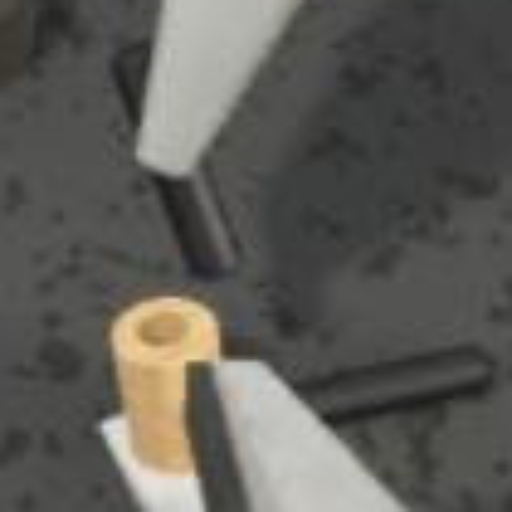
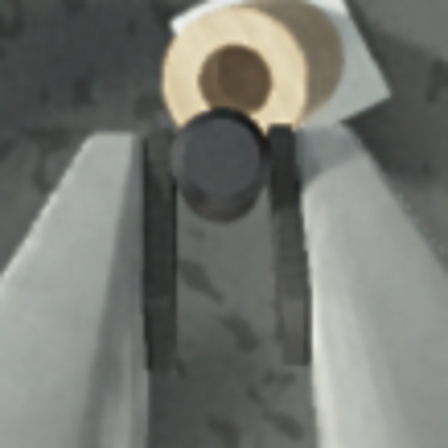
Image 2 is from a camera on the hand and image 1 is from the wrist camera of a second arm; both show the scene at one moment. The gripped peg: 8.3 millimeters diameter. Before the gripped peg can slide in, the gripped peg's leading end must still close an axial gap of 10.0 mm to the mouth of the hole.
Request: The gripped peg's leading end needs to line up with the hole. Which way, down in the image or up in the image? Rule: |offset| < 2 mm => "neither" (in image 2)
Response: Up
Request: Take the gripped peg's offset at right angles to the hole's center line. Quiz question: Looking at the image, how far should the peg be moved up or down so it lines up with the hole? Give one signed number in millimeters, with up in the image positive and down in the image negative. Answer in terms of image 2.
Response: +9.4 mm
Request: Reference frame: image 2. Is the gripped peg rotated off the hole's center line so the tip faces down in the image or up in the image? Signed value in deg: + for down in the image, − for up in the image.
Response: 15
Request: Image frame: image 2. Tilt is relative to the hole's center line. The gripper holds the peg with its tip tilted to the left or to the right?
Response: The tip is tilted to the left.
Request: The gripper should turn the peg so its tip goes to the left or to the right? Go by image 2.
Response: So the tip goes to the right.
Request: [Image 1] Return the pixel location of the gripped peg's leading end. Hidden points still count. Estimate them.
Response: x=218, y=271
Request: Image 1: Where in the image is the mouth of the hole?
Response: x=163, y=329
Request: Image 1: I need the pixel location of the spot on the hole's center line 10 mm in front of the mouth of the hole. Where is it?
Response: x=155, y=278
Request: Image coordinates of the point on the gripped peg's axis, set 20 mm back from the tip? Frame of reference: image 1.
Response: x=172, y=151
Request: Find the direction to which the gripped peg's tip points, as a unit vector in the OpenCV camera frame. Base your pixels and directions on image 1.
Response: [0.37, 0.88, 0.29]
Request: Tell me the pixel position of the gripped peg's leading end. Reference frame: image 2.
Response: x=221, y=184
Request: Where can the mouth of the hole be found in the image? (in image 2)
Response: x=235, y=81
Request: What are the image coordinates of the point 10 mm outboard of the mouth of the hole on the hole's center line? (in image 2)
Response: x=212, y=94
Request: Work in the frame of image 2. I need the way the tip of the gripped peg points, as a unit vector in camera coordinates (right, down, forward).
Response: [-0.02, 0.18, 0.98]
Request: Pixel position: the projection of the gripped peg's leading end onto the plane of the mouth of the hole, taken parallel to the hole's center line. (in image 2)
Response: x=243, y=166
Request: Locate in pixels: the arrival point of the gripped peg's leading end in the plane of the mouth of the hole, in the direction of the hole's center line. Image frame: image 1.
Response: x=224, y=322
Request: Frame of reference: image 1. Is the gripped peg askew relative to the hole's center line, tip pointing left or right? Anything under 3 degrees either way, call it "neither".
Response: Right
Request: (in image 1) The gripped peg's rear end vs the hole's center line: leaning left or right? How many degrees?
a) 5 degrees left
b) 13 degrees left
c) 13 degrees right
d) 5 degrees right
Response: b
